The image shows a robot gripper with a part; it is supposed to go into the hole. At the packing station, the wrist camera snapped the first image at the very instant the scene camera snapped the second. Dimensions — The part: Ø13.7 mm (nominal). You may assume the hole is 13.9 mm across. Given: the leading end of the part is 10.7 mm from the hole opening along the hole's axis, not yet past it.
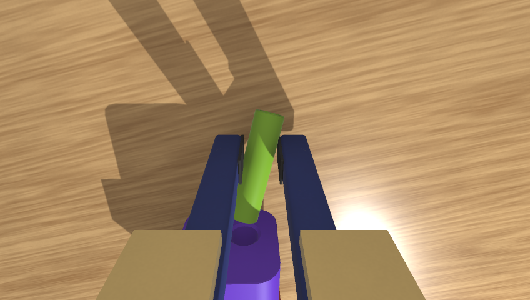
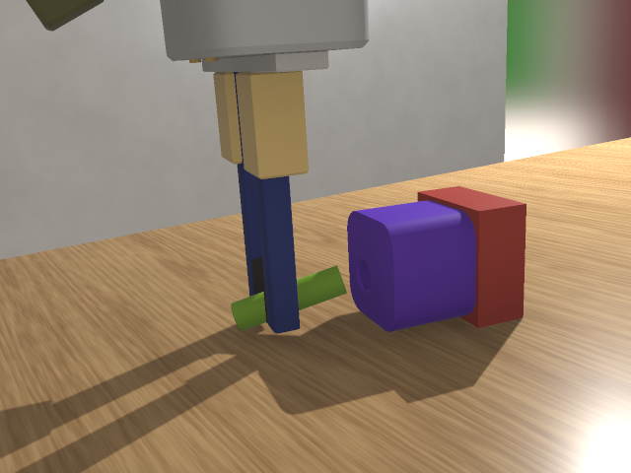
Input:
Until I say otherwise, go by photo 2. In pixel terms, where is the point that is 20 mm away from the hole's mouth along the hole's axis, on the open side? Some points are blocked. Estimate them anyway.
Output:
(323, 282)
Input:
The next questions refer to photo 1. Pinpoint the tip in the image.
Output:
(243, 216)
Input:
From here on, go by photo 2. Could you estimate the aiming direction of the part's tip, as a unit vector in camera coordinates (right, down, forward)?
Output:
[0.94, -0.34, 0.01]
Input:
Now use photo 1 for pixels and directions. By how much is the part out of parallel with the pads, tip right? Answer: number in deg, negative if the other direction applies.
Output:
-14
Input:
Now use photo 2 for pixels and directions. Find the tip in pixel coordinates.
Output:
(341, 279)
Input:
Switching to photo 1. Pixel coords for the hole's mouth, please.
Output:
(244, 233)
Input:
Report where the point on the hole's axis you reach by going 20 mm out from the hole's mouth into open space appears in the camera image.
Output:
(243, 201)
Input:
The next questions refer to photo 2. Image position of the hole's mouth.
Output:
(363, 275)
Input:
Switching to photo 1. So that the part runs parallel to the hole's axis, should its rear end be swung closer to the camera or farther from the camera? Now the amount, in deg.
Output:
Closer, 15°
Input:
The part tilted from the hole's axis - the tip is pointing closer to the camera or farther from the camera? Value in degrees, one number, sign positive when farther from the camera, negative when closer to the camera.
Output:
-15
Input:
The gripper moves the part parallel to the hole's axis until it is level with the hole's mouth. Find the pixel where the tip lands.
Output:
(244, 233)
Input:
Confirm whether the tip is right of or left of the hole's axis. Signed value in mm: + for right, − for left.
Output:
0.0
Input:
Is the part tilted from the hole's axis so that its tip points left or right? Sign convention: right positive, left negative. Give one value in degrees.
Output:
-15
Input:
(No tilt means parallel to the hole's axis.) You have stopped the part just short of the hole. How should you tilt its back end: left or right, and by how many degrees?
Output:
Left, 15°
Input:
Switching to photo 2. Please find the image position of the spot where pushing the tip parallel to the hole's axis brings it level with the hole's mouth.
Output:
(363, 275)
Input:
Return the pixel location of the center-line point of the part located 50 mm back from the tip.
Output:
(239, 316)
